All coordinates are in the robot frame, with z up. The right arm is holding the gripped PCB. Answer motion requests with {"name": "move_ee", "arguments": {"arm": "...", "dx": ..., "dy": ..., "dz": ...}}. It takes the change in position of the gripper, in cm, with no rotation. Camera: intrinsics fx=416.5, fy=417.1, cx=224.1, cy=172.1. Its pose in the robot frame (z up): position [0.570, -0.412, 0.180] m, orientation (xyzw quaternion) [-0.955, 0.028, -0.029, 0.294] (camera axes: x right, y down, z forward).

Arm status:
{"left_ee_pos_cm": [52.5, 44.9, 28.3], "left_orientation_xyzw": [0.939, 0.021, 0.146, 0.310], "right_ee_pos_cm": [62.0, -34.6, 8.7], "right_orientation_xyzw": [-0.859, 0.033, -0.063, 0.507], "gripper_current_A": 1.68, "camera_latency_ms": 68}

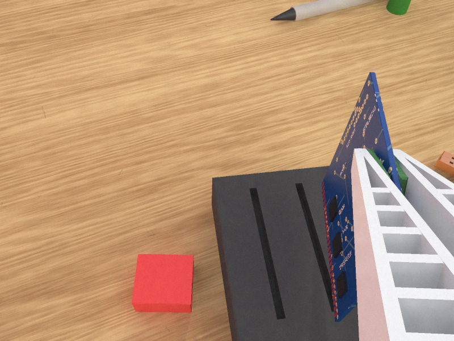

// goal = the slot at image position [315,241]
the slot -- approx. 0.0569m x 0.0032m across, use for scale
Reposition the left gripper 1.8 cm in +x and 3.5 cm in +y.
{"name": "move_ee", "arguments": {"arm": "left", "dx": 1.8, "dy": 3.5, "dz": 0.0}}
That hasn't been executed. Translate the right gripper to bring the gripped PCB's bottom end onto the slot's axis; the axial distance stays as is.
{"name": "move_ee", "arguments": {"arm": "right", "dx": -0.1, "dy": 0.7, "dz": 0.0}}
